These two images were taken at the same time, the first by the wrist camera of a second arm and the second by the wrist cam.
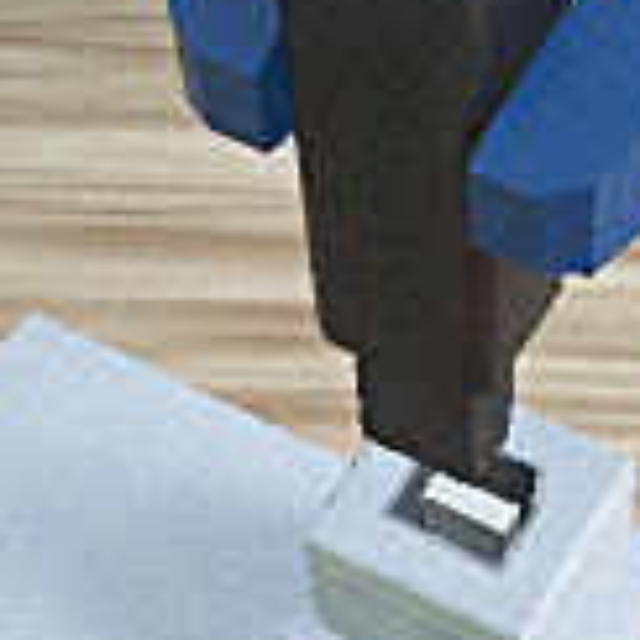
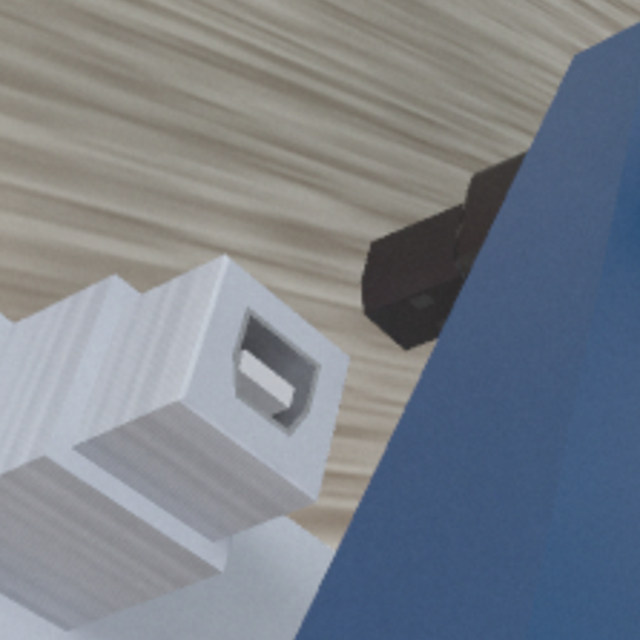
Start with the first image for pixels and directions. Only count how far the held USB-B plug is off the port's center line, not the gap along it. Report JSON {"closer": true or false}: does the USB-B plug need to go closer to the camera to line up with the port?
{"closer": false}
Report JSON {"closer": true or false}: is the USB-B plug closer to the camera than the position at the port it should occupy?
{"closer": true}
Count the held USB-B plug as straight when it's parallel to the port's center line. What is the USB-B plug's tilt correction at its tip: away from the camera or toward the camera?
The tip needs 2° away from the camera.
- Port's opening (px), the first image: (470, 495)
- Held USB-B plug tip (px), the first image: (446, 422)
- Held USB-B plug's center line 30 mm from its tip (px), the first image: (431, 88)
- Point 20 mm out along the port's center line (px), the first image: (463, 324)
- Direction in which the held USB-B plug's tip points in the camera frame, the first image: [0.02, 0.57, 0.82]
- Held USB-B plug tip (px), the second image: (390, 301)
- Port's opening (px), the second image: (273, 375)
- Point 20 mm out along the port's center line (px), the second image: (451, 298)
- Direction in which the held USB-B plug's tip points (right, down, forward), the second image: [-0.85, 0.35, 0.39]
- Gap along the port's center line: 13.0 mm
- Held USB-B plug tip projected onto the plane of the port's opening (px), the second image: (279, 350)
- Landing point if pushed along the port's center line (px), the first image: (452, 527)
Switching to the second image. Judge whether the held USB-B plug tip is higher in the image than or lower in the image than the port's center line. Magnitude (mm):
Higher, 1.9 mm
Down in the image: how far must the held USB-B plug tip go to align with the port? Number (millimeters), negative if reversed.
1.9
